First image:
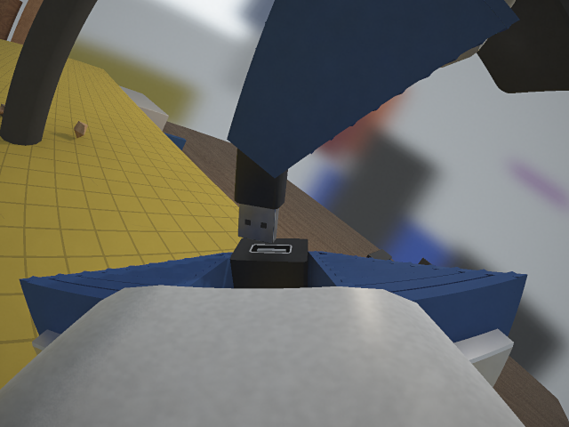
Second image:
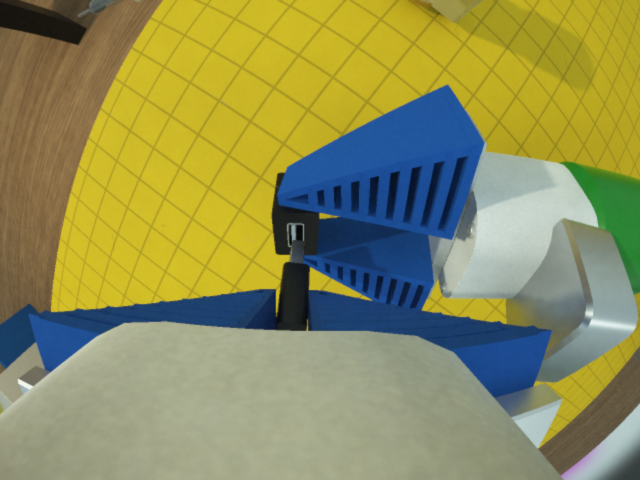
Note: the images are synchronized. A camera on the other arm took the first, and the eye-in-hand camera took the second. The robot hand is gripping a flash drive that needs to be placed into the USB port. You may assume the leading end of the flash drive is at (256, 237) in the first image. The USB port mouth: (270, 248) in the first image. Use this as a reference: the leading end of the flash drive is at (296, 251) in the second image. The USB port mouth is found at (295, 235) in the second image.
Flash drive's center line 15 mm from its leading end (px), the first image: (260, 193)
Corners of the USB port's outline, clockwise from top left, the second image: (288, 224), (302, 224), (302, 246), (289, 246)
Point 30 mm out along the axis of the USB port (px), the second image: (292, 308)
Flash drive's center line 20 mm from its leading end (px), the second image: (293, 294)
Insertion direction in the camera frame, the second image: [-0.01, -0.76, 0.65]
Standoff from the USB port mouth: 4.1 mm
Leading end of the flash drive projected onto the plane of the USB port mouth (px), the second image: (296, 243)
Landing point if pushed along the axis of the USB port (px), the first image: (257, 248)

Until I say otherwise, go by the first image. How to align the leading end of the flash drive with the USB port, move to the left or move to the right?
Right

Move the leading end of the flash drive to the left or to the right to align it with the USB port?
Right

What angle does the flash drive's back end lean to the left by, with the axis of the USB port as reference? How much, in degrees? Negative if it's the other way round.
-8

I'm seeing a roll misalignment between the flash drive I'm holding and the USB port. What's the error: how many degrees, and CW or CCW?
8° CW

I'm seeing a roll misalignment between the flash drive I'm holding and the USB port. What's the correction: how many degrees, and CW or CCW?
8° CCW

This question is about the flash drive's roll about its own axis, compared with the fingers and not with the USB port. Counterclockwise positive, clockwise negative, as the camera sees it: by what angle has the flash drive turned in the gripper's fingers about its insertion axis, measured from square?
-8°

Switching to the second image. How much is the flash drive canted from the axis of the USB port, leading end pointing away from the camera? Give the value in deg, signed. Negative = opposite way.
7

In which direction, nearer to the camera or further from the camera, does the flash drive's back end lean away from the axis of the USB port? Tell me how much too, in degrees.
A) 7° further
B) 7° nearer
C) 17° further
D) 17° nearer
B
